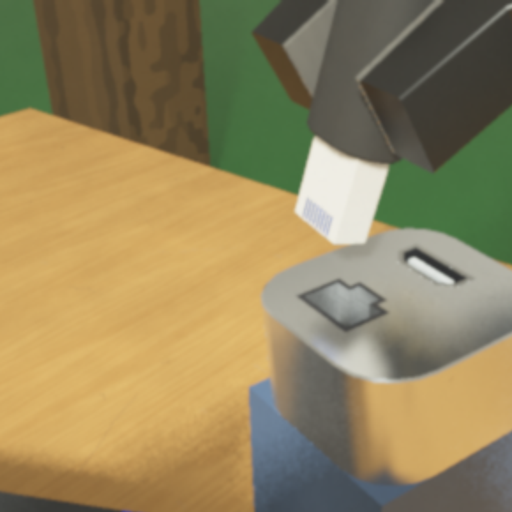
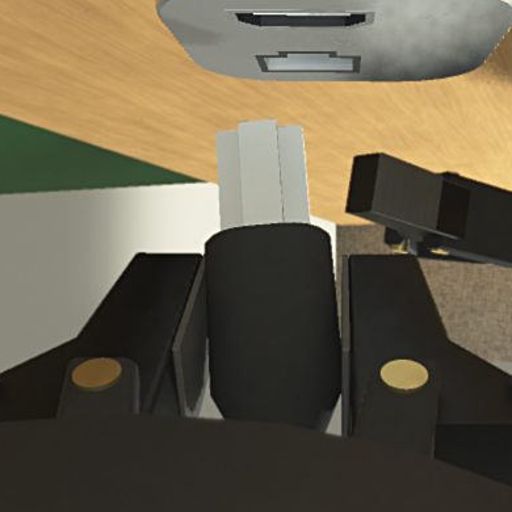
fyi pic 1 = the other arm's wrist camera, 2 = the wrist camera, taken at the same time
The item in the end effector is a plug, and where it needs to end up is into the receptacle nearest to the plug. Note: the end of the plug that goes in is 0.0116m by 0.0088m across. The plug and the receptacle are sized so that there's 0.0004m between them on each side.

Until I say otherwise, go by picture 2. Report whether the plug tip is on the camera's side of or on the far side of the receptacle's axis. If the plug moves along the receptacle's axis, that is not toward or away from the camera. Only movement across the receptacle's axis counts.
camera's side

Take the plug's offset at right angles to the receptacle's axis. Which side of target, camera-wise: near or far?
Near.

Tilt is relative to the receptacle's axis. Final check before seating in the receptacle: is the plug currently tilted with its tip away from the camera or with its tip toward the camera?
It is tilted with its tip 18° away from the camera.

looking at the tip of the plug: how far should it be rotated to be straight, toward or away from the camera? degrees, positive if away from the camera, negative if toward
-18°

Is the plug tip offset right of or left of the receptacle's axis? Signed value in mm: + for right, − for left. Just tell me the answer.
-6.7

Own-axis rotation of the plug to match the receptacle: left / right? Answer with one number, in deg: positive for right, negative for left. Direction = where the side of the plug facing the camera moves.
0

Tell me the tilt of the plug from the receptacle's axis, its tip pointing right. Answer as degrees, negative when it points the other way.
-4
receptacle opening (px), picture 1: (342, 304)
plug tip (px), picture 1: (329, 228)
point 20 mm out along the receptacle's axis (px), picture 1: (337, 196)
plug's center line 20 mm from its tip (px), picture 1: (362, 113)
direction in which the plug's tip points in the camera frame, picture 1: [-0.31, 0.80, 0.52]
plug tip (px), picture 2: (261, 138)
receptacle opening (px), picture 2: (309, 64)
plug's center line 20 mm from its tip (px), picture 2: (270, 276)
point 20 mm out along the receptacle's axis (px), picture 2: (308, 205)
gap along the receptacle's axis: 10.9 mm
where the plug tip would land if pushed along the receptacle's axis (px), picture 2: (261, 59)
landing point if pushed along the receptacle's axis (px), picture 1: (332, 283)
